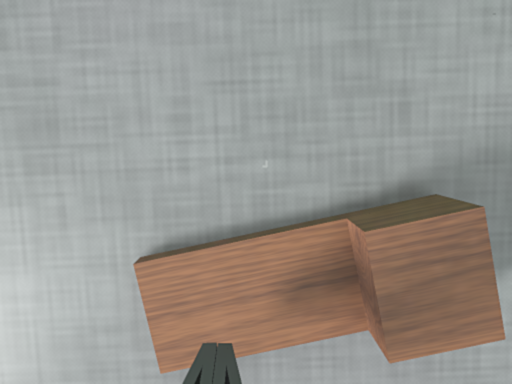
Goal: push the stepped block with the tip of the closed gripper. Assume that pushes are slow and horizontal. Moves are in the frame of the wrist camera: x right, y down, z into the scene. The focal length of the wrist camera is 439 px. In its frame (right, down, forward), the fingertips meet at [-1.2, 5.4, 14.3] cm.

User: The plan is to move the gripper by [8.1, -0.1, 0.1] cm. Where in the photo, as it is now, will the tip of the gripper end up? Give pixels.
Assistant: [465, 352]

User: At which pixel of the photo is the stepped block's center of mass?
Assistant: [350, 279]

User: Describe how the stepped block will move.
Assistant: It slides, and turns counterclockwise by about 30° (seen from above).

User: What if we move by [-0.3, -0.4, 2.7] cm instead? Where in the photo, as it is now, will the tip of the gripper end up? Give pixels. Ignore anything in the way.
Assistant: [215, 322]
